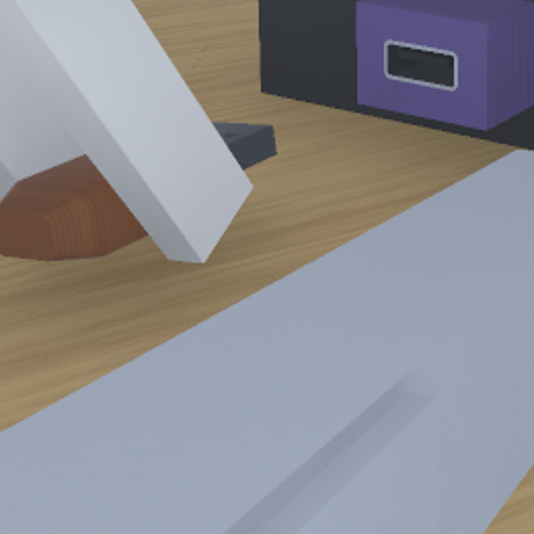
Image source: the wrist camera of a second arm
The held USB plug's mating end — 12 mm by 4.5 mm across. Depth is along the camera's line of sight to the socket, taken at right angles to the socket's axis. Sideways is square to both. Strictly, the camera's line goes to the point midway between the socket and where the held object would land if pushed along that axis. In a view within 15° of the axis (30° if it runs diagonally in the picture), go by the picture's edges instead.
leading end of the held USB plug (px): (244, 137)
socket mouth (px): (420, 65)
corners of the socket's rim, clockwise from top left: (387, 43), (454, 55), (454, 87), (387, 74)
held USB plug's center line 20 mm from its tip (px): (144, 181)
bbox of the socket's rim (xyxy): [387, 43, 454, 87]
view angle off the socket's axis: 38°
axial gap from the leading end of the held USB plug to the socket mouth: 26.5 mm
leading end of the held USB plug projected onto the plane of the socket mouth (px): (355, 89)
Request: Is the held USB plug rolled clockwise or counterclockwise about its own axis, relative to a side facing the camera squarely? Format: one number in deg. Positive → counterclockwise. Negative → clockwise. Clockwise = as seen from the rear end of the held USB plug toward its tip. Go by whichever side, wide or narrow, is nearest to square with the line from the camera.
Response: -20
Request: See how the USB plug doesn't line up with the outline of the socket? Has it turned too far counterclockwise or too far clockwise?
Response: counterclockwise
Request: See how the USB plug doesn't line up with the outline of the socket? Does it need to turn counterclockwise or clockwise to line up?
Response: clockwise
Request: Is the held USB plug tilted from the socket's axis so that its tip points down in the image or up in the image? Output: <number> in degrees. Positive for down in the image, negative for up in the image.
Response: 0
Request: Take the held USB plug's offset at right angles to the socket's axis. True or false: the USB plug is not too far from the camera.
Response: False
